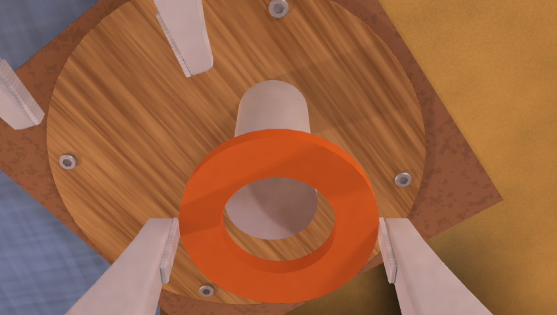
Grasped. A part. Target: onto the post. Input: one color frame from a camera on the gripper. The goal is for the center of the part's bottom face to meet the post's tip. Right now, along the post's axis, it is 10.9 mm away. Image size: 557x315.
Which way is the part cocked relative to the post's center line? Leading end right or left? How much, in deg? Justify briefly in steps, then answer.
Leading end at [278, 216]
10 mm back along its center line: [277, 240]
If it were straight, that would be at [278, 241]
The difference has a component of 1.1 px left
At about 4.29 px/mm, that's 1.1 / 4.29 = 0.3 mm
Its rear end leans asin(0.3 / 10) = 2° that way, so its leading end points right
So: Right, 2°

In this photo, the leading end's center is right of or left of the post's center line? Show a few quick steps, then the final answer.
Leading end at [278, 216], post at [271, 203]
Gap along the axis ≈ 10.9 mm
Pushed straight on, it lands at [278, 191]
Its miss has a component of 7.4 px right
Scale that way ≈ 3.72 px/mm
Offset = 7.4 / 3.72 = 2.0 mm
So: Right

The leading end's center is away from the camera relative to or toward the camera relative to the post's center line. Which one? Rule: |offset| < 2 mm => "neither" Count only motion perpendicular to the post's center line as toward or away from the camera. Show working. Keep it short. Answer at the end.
Leading end at [278, 216], post at [271, 203]
Gap along the axis ≈ 10.9 mm
Pushed straight on, it lands at [278, 191]
Its miss has a component of 11.6 px toward the camera
Scale that way ≈ 3.07 px/mm
Offset = 11.6 / 3.07 = 3.8 mm
So: Toward

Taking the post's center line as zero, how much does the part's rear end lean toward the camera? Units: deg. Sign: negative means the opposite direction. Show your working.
If it were straight, the part would be seen about 36° from end-on
It's seen about 34° from end-on
Its rear end leans 36 - 34 = 2° toward the camera, so its leading end points away from the camera
So: +2

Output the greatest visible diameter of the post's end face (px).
93 px

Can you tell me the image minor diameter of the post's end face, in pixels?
76 px

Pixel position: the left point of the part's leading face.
[182, 213]

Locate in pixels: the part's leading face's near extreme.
[280, 128]

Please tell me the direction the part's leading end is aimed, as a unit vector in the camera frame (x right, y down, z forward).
[0.03, -0.46, 0.89]
